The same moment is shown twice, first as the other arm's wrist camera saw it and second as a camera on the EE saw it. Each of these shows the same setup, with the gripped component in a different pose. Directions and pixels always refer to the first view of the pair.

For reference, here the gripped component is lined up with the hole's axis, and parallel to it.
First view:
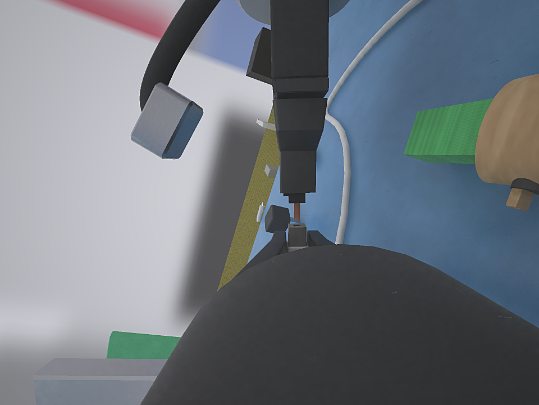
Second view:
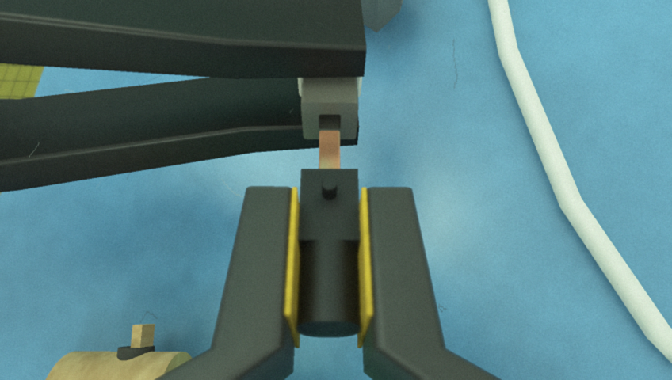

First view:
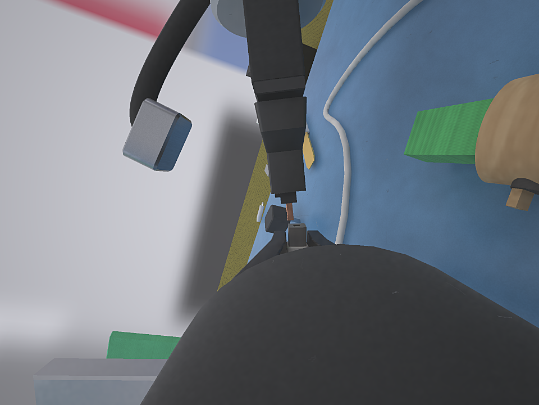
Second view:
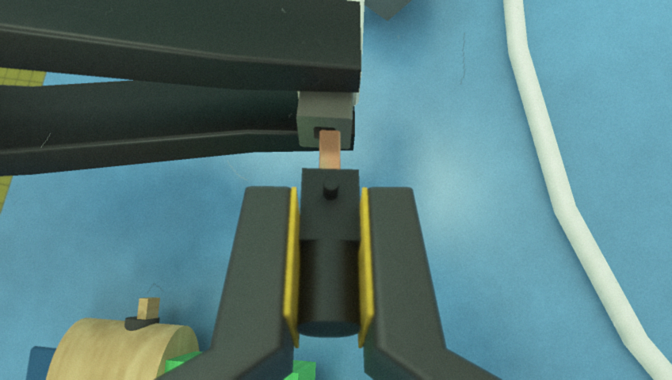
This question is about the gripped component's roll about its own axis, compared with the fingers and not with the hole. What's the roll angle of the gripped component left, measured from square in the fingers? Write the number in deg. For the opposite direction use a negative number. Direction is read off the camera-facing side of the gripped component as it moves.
2.0
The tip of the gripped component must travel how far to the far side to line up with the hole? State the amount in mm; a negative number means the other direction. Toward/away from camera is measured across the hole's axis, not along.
-1
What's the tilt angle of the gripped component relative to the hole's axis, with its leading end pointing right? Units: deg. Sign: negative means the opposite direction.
5.1
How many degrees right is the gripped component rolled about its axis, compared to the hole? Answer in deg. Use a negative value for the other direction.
-1.9
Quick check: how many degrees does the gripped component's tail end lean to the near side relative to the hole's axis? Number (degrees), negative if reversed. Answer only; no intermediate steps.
-3.1
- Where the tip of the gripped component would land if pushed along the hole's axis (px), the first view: [290, 225]
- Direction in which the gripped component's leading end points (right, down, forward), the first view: [0.11, 0.99, 0.08]
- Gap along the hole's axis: 3 mm

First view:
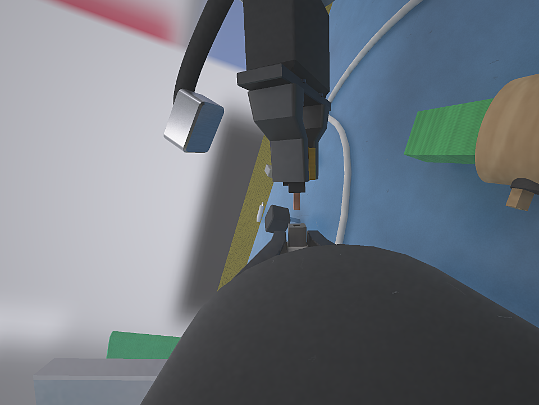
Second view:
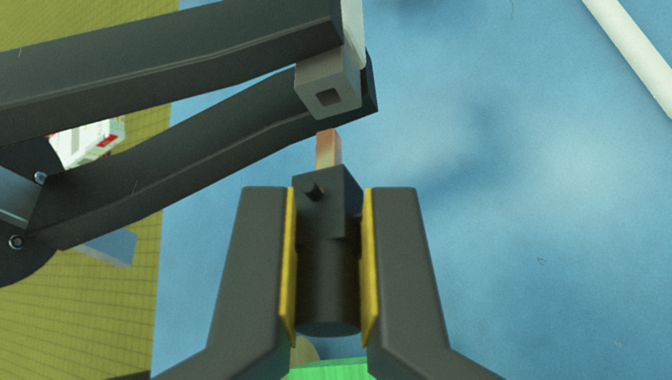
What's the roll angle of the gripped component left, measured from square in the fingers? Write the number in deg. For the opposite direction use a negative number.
-24.1
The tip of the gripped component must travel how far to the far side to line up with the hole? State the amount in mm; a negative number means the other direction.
0
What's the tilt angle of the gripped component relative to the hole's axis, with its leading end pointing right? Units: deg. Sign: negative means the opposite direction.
0.1
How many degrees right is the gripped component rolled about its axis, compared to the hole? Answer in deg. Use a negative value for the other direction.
0.0
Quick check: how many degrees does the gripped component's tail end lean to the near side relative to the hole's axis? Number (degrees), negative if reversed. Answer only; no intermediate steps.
0.4
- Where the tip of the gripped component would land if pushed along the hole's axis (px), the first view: [296, 225]
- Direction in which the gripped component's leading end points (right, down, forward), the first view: [0.03, 0.99, 0.15]
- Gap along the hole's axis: 10 mm
